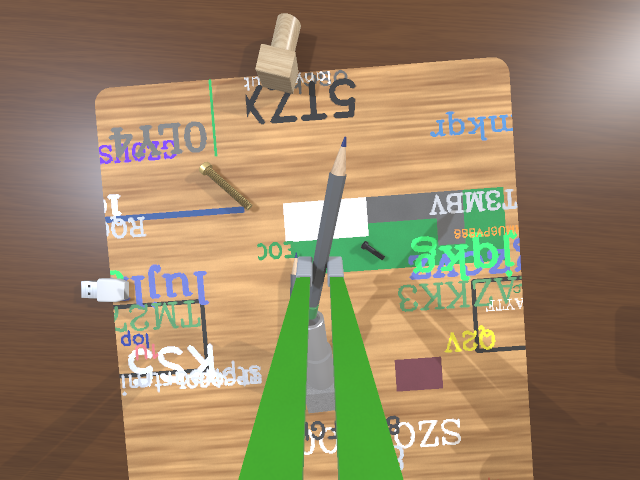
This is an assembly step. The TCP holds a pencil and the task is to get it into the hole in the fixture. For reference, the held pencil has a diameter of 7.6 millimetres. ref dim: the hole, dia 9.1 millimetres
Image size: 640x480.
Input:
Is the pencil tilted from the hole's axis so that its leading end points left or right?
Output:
Left
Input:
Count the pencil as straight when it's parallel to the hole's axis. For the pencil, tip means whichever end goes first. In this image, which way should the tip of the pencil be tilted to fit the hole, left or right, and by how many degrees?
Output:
Right, 15.2 degrees
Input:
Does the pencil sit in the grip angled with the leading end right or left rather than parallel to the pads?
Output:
Left
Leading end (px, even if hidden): [309, 315]
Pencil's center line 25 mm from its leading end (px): [316, 282]
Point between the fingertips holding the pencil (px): [319, 262]
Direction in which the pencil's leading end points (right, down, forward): [-0.16, 0.83, 0.53]
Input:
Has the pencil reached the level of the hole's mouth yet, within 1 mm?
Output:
No
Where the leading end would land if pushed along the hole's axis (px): [310, 320]
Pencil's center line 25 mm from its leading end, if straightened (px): [303, 282]
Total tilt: 15.3 deg
